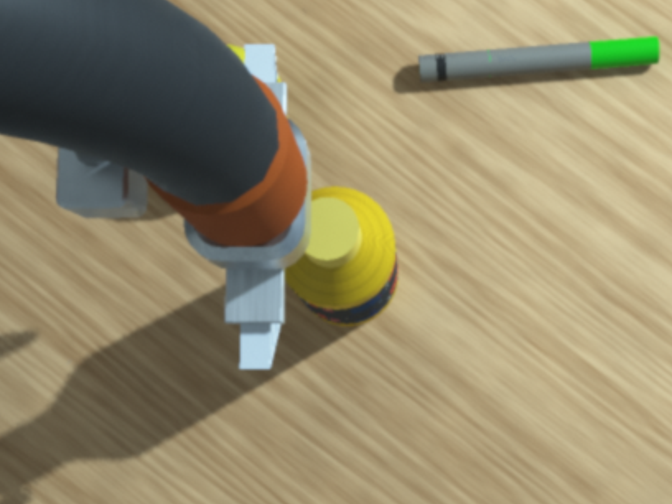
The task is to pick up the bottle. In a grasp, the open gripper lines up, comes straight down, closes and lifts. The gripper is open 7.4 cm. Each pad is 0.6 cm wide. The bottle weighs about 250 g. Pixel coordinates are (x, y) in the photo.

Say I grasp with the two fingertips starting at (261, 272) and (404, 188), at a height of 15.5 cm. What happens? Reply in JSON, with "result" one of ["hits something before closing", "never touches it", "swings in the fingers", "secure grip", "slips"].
{"result": "secure grip"}
